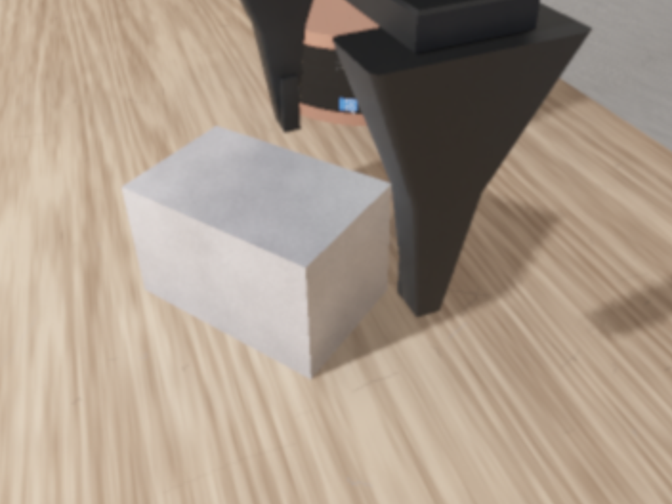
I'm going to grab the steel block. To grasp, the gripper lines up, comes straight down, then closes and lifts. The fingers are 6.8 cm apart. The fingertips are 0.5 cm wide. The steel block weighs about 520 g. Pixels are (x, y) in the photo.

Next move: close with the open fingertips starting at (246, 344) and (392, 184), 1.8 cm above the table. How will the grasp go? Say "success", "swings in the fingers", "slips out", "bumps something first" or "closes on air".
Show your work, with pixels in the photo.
Way in: clear.
The fingers overlap it by 1.5 cm from their tips.
Width at the pads: 3.5 cm
Once gripped, the pads press on it head-on.
Weight: about 520 g
Center of mass: (259, 240), 1.9 cm horizontally from the middle of where it's gripped
The pads can hold that.
Answer: success
